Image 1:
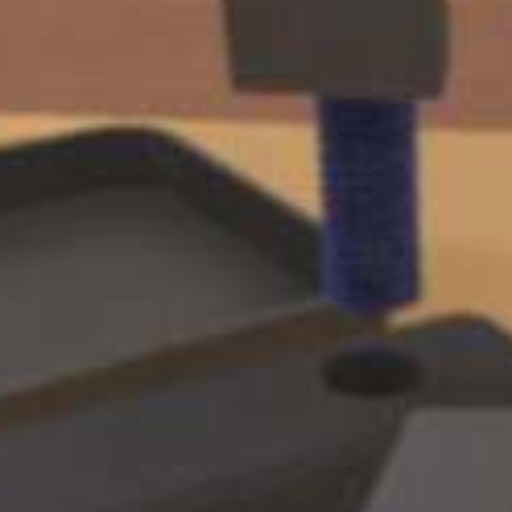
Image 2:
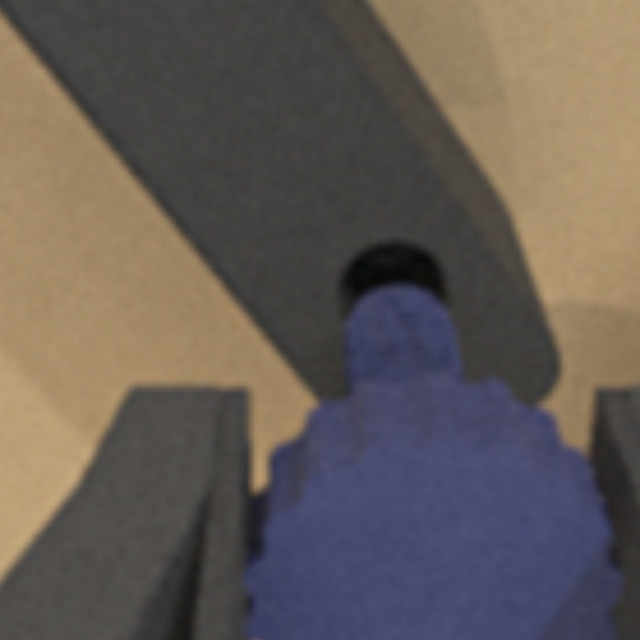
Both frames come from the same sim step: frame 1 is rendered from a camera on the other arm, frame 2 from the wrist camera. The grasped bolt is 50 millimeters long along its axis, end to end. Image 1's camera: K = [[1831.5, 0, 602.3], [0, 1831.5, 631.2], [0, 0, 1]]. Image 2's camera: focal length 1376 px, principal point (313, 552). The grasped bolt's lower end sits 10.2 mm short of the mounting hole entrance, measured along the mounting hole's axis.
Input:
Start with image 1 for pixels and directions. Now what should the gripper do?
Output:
It's lined up and straight, so push it straight in.
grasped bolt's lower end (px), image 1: (373, 295)
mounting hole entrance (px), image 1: (373, 373)
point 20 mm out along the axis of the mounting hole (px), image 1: (366, 217)
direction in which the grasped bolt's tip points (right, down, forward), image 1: [-0.03, 0.82, 0.57]
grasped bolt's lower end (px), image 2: (398, 337)
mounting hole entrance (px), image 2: (393, 296)
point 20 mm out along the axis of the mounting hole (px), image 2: (403, 373)
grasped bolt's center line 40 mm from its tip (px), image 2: (423, 539)
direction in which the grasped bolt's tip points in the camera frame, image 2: [0.00, -0.54, 0.84]
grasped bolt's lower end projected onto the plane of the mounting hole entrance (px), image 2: (393, 300)
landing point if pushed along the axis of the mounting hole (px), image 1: (377, 373)
